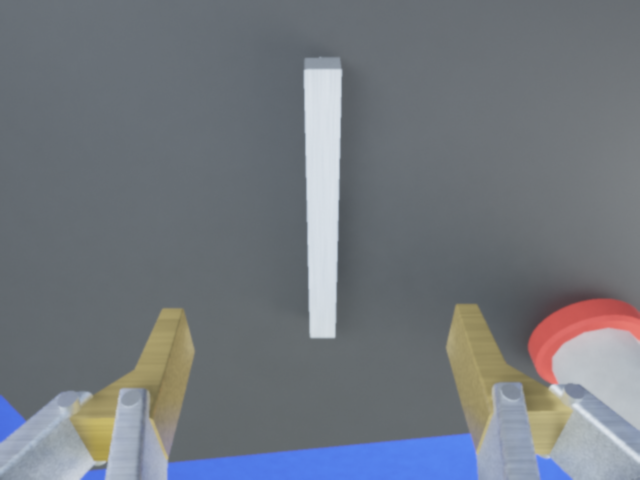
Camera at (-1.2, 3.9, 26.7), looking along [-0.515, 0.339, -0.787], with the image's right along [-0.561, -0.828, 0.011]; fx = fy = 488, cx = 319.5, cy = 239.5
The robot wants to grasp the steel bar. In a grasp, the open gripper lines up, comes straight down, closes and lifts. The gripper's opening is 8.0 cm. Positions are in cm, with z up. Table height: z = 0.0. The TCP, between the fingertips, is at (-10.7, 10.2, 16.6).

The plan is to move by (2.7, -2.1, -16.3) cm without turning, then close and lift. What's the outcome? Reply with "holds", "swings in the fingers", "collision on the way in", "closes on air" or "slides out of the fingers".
swings in the fingers

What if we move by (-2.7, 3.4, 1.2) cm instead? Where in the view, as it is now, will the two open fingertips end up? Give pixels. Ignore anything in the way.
(162, 440) and (398, 436)

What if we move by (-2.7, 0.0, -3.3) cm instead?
(255, 305) and (461, 302)
